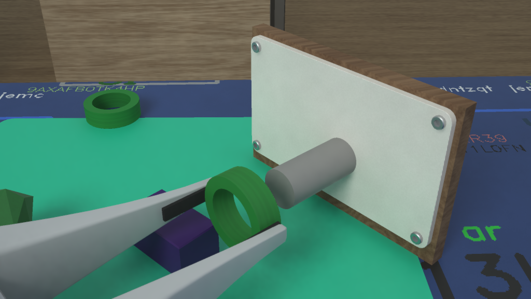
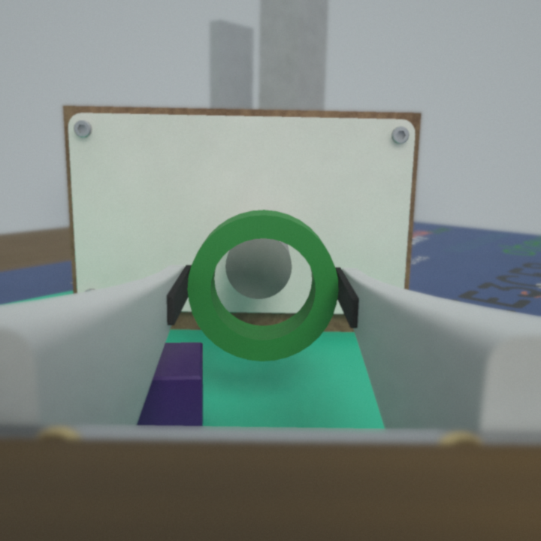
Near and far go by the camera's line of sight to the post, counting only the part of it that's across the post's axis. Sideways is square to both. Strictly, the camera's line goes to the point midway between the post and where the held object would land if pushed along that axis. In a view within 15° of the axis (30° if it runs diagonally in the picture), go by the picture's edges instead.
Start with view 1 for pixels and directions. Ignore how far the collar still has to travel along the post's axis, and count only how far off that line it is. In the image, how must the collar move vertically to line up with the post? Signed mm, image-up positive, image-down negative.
+0.7 mm

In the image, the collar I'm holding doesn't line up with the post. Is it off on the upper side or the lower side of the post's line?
lower

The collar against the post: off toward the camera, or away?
toward the camera
